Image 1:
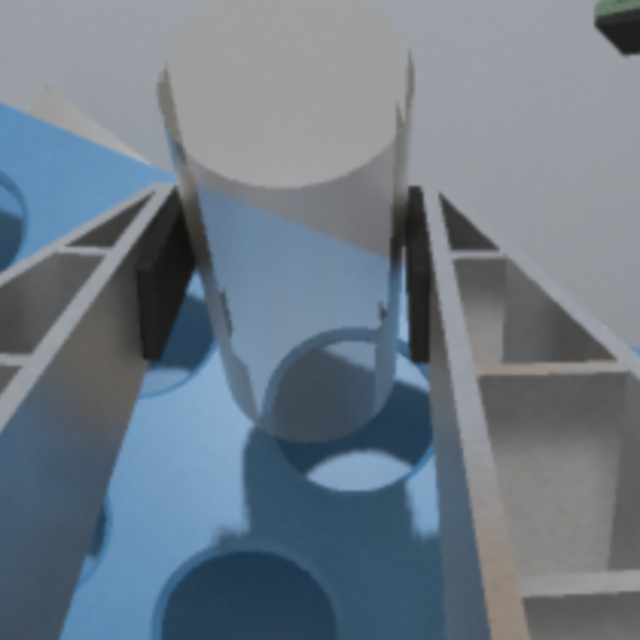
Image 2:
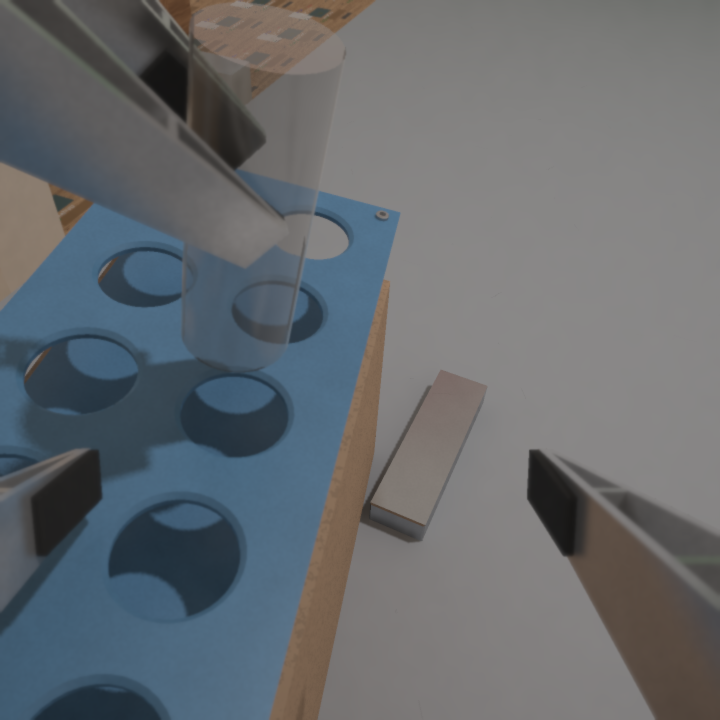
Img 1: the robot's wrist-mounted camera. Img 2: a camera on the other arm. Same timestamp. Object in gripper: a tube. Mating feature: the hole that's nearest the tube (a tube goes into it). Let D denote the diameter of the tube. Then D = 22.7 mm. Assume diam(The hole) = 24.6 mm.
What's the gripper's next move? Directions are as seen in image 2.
Shift the tube 1.1 mm to the right and 5.3 mm nearer to the camera. Then push it straight in.
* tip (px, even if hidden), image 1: (310, 365)
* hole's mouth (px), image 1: (354, 410)
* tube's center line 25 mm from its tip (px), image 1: (302, 280)
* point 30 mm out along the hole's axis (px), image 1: (349, 331)
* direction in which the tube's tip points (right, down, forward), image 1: [-0.01, 0.64, 0.77]
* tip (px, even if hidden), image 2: (235, 335)
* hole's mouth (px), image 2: (235, 409)
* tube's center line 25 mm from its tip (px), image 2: (246, 243)
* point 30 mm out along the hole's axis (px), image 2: (242, 315)
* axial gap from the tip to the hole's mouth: 18.9 mm
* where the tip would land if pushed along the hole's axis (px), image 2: (231, 391)
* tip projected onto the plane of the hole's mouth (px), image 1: (317, 411)
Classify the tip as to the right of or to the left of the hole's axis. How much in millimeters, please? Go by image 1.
5.4 mm left
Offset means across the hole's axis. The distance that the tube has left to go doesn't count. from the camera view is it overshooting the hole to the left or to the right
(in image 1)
to the left
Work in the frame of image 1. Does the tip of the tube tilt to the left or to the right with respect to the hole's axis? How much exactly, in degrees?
1° left
